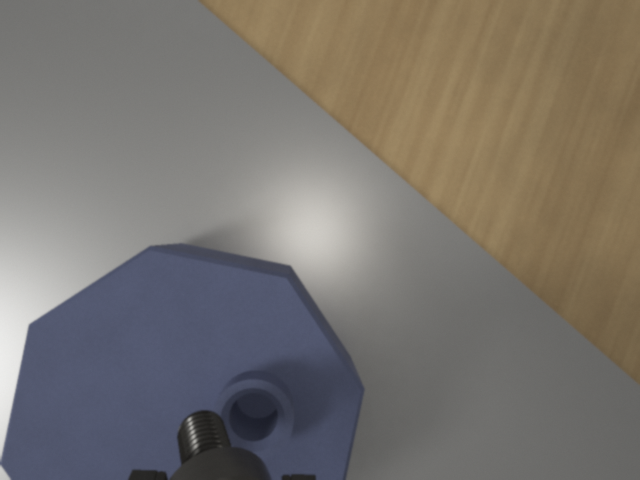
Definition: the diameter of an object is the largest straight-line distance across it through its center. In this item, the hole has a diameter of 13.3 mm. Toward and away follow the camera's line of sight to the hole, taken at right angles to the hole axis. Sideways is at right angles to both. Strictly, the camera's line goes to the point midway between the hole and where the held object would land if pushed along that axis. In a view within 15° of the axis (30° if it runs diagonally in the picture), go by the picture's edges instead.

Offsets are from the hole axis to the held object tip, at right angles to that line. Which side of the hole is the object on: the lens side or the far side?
the far side
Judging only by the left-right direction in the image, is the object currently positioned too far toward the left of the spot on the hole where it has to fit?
Yes
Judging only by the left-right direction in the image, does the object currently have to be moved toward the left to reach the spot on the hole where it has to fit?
No
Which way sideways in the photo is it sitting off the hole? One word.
left
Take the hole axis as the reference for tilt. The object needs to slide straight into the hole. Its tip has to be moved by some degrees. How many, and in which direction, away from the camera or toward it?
2 degrees, away from the camera.
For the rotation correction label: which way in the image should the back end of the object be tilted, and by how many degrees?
Left, 21°
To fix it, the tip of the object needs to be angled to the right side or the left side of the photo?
It needs to be angled to the right side.
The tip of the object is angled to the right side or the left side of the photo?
It is angled to the left side.
